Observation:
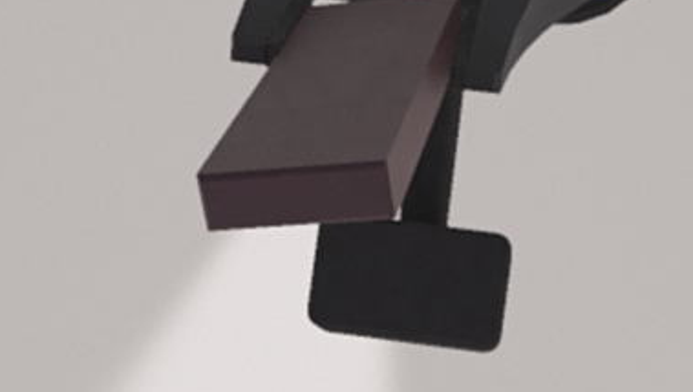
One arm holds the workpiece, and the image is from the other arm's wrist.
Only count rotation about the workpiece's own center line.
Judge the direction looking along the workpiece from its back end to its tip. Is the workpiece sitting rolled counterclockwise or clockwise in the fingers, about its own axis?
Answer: Clockwise

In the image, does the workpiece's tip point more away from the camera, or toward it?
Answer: Toward
